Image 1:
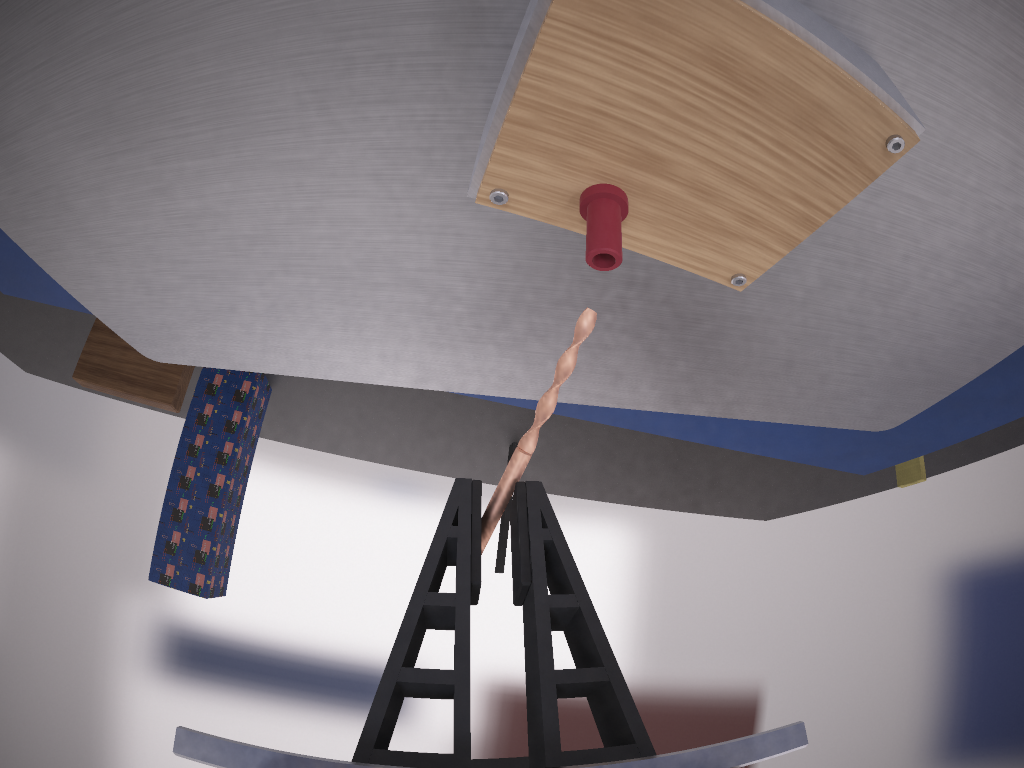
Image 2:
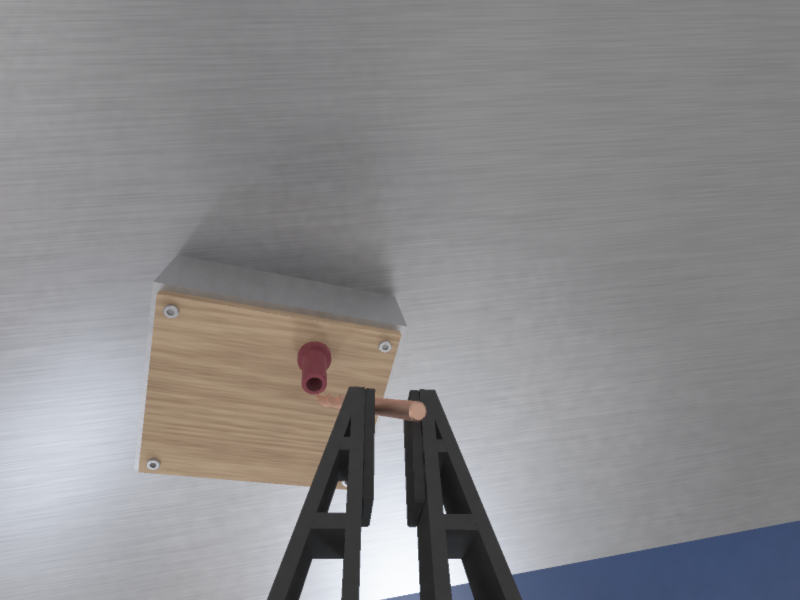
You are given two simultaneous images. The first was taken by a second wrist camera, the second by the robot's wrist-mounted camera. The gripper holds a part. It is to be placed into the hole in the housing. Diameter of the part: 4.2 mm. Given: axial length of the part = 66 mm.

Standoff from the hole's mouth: 1.3 cm
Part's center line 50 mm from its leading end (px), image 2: (386, 407)
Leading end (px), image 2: (320, 399)

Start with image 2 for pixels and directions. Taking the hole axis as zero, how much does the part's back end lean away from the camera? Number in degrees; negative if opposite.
-30
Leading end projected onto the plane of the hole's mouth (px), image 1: (593, 265)

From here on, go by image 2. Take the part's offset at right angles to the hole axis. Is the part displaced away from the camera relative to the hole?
No
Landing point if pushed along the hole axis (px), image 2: (320, 378)
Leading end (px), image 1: (592, 310)
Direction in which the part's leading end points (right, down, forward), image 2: [-0.46, 0.14, 0.87]
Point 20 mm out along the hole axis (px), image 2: (314, 418)
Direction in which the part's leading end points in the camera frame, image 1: [0.43, -0.90, -0.11]
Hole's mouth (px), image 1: (603, 260)
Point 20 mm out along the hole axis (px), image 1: (602, 331)

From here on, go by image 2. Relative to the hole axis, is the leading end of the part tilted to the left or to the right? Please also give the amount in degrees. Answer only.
Left, 18°
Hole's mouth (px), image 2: (314, 384)

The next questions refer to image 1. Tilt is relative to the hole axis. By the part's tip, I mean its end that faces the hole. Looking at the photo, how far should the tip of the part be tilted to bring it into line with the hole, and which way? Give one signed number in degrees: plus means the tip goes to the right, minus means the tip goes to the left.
-23°

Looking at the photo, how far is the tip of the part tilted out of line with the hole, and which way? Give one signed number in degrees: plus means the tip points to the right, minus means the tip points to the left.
23°

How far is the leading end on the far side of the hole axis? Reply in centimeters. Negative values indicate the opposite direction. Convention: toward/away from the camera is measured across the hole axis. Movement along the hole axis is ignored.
+0.2

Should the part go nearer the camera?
Yes
